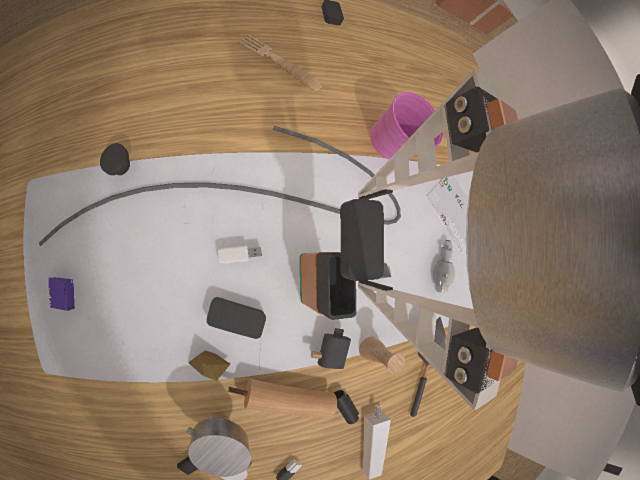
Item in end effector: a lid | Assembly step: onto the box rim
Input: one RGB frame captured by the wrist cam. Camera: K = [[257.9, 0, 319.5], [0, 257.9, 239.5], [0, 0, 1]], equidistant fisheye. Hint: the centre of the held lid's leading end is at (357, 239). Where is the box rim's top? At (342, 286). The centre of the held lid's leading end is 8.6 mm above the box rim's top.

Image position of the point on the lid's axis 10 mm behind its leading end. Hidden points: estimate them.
(364, 239)

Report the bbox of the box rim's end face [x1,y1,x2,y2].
[327, 252, 356, 320]

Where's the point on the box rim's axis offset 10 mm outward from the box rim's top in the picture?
(348, 287)

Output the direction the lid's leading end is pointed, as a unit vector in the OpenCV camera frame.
[-0.33, 0.00, 0.94]

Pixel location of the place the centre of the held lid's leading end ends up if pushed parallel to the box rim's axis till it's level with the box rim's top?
(351, 240)

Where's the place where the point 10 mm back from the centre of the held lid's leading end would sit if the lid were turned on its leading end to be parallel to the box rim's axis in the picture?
(364, 238)

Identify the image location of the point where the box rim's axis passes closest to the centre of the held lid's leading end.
(347, 287)

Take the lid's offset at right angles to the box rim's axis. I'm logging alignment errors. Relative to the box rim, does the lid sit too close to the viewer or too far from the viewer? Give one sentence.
It sits too far from the viewer.

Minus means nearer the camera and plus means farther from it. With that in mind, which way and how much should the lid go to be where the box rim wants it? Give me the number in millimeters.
-6 mm

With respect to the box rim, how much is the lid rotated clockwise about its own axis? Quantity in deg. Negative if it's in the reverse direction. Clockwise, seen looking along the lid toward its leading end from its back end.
-0.4

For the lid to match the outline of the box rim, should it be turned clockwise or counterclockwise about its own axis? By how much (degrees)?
clockwise, 0.4°

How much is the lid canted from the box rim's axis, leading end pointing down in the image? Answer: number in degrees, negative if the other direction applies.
-4.1

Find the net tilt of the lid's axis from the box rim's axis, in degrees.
4.2°

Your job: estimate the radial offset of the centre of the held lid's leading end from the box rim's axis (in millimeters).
32 mm
